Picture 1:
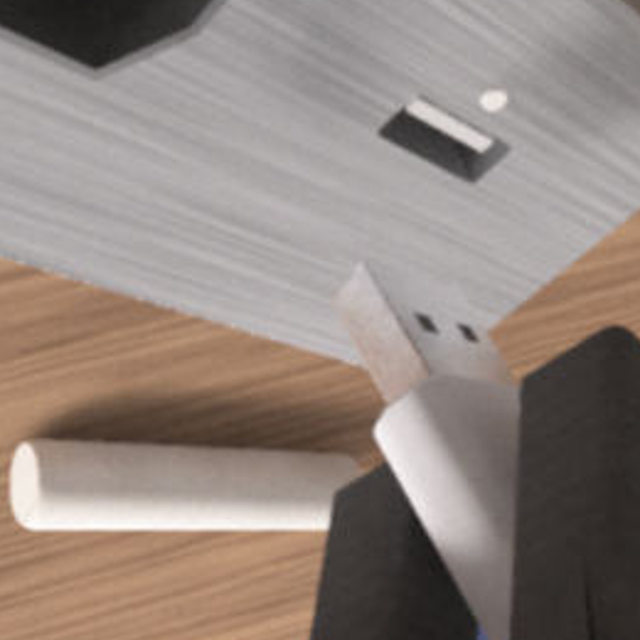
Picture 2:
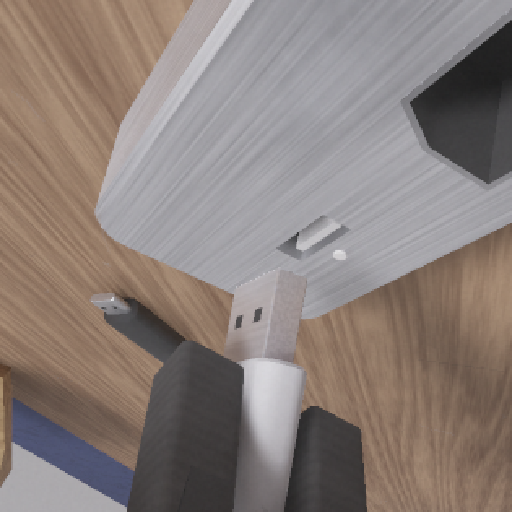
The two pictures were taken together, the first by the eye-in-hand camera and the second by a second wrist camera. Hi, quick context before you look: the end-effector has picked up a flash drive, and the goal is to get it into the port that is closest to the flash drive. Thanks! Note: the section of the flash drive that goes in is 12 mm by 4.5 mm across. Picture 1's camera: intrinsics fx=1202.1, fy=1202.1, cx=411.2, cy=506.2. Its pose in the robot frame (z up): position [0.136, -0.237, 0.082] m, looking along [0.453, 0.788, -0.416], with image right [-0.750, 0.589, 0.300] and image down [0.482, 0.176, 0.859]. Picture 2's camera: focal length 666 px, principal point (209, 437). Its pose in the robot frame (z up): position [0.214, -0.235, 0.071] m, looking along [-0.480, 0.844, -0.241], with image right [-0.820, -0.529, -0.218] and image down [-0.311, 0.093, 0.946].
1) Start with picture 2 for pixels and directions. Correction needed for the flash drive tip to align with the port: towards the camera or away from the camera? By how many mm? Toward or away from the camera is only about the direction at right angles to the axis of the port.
Away, 7.0 mm
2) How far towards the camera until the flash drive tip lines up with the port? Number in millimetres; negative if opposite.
-7.0
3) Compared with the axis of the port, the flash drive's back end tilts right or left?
Right
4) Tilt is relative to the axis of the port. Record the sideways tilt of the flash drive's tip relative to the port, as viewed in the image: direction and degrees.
Left, 2°
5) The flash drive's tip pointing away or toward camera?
toward
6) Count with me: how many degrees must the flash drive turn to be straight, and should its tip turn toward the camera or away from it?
9 degrees, away from the camera.
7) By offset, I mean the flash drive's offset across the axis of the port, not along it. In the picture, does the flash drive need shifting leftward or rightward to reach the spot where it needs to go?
It needs shifting rightward.
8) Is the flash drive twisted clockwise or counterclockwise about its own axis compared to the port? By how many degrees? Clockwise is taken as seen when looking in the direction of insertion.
0°
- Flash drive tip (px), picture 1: (395, 292)
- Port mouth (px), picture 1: (447, 141)
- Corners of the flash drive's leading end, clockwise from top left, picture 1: (363, 258), (459, 285), (423, 322), (326, 299)
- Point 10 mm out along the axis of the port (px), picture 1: (486, 234)
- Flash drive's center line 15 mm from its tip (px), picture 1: (485, 443)
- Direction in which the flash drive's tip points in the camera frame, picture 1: [-0.45, -0.81, 0.38]
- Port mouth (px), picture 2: (311, 239)
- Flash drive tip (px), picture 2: (270, 282)
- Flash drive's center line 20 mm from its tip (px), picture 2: (244, 429)
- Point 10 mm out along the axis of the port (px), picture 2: (299, 300)
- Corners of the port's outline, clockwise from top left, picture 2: (275, 248), (323, 214), (351, 229), (301, 261)
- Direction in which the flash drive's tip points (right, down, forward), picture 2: [0.18, -0.98, 0.09]
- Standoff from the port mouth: 11.7 mm
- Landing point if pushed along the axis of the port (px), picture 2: (286, 206)
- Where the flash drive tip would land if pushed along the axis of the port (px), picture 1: (353, 181)
